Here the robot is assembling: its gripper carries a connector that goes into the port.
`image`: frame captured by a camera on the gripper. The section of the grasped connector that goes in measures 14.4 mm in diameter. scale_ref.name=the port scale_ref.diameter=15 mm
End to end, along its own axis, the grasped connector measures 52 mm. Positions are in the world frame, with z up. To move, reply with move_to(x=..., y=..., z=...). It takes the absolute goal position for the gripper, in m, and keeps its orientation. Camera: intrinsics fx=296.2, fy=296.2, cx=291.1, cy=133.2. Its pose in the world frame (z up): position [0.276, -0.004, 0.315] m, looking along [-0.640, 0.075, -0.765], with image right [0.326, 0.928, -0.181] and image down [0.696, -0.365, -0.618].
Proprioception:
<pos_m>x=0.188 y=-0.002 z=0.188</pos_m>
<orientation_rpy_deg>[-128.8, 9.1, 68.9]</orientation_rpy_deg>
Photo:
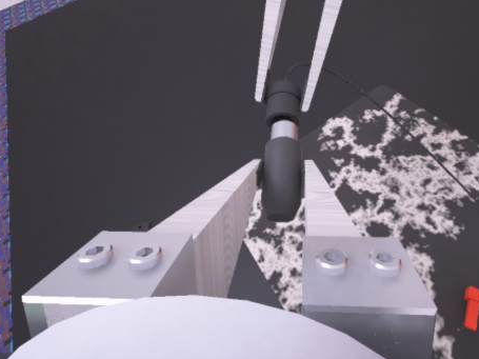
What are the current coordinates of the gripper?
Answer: x=0.188 y=-0.002 z=0.188
